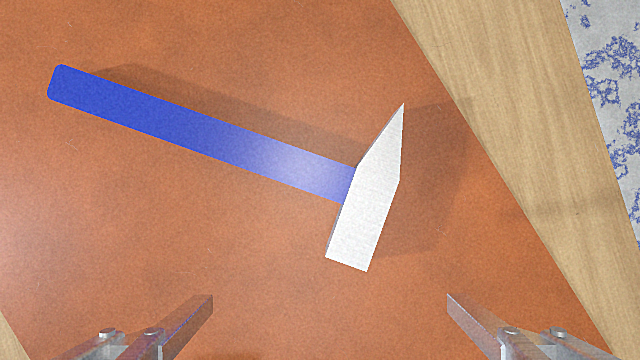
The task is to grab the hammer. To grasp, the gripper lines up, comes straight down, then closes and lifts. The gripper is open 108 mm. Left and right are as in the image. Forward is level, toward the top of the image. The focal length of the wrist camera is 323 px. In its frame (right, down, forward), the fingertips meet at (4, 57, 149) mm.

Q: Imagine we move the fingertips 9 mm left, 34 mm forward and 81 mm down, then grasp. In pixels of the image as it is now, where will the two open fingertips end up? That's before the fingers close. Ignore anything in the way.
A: (240, 213) and (392, 211)

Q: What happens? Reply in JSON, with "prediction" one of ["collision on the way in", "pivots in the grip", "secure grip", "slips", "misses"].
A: {"prediction": "pivots in the grip"}

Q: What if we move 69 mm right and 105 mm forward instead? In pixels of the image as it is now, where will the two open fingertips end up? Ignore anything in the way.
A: (360, 78) and (599, 73)

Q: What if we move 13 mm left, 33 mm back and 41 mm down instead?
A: (216, 333) and (398, 332)
